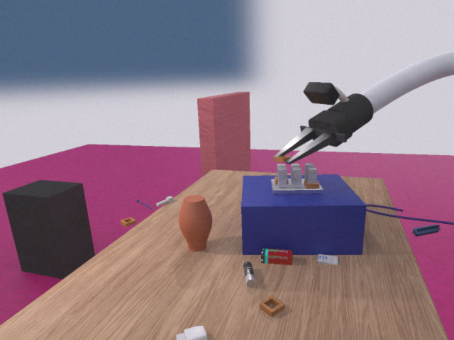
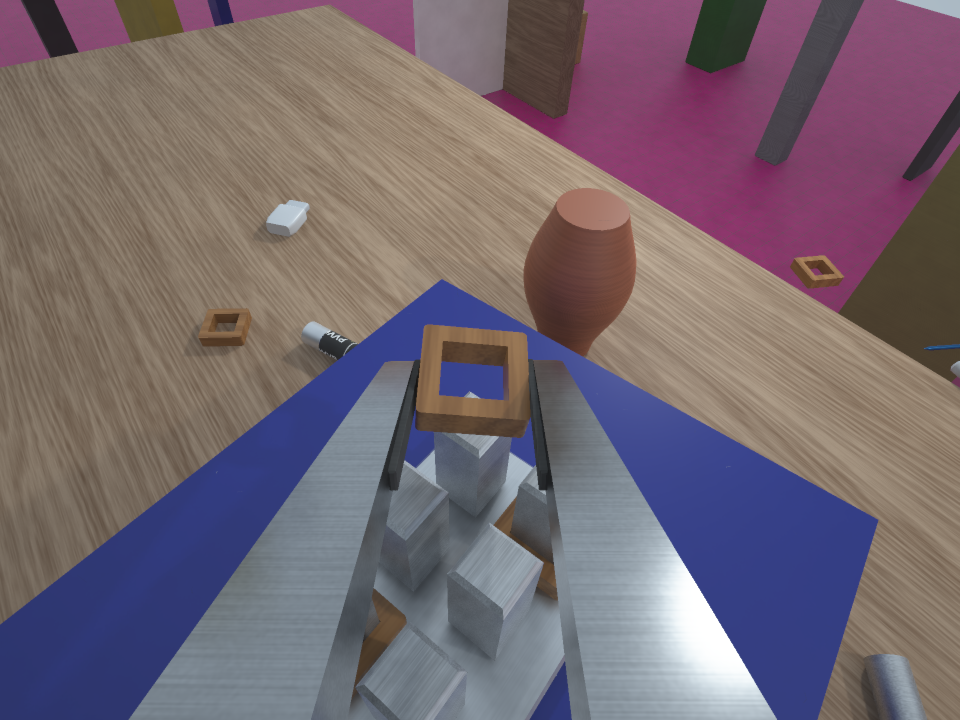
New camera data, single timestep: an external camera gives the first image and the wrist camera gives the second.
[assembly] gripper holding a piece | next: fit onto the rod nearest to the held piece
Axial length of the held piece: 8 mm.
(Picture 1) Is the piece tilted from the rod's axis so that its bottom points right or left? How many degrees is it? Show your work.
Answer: Bottom at (283, 161)
10 mm back along its center line: (283, 155)
If it were straight, that would be at (283, 155)
The difference has a component of 0.1 px left
At about 0.55 px/mm, that's 0.1 / 0.55 = 0.2 mm
Its tail end leans asin(0.2 / 10) = 1° that way, so its bottom points right
Answer: 1° right

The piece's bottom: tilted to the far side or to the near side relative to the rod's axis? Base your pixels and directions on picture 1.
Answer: Near side

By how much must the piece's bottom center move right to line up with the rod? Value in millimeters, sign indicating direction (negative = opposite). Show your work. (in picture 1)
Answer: Bottom at (283, 161), rod at (282, 168)
Gap along the axis ≈ 14.1 mm
Pushed straight on, it lands at (283, 168)
Its miss has a component of 0.8 px right
Scale that way ≈ 0.55 px/mm
Offset = 0.8 / 0.55 = 1.5 mm
Answer: -1.5
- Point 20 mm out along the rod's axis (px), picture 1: (282, 157)
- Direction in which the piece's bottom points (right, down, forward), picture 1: [0.03, 0.98, 0.19]
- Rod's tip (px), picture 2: (474, 420)
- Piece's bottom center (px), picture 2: (471, 389)
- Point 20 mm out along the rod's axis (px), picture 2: (476, 370)
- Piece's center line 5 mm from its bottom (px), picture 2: (473, 377)
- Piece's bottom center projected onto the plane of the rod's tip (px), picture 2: (469, 423)
